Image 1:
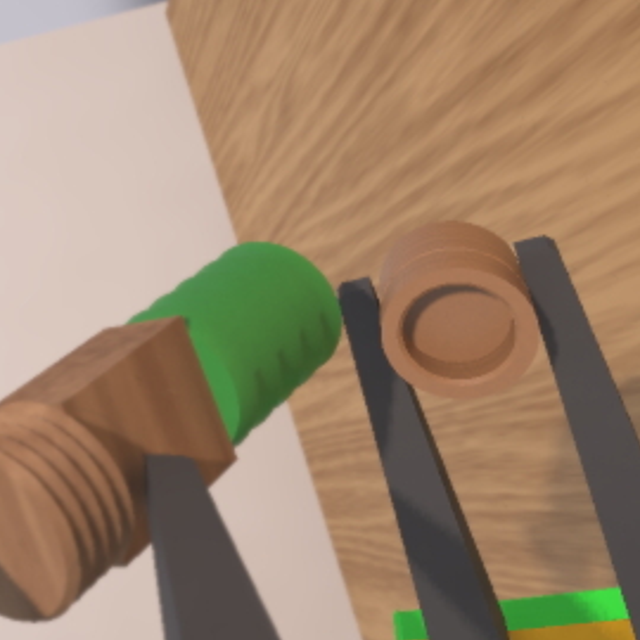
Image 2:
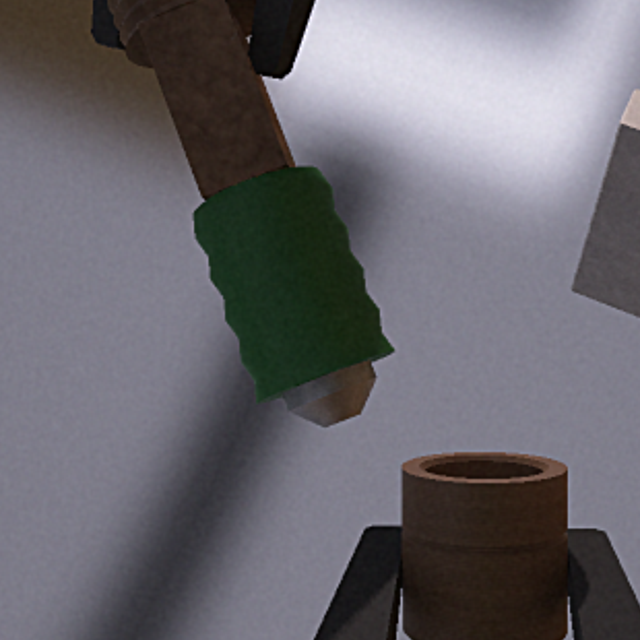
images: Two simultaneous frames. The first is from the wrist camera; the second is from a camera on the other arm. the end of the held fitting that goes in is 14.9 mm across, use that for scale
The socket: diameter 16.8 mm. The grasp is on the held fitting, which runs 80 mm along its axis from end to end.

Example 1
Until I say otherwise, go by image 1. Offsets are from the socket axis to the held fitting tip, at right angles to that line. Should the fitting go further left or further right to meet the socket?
right

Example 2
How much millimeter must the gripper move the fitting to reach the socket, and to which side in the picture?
25 mm to the right

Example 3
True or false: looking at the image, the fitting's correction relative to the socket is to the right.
True

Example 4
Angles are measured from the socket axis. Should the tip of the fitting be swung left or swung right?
It should be swung left.

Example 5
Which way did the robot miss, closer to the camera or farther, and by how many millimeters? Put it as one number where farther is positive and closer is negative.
-9 mm

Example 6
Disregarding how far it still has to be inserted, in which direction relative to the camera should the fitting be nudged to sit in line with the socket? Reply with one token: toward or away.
away

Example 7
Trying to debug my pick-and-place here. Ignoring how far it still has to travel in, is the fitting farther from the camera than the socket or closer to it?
Closer
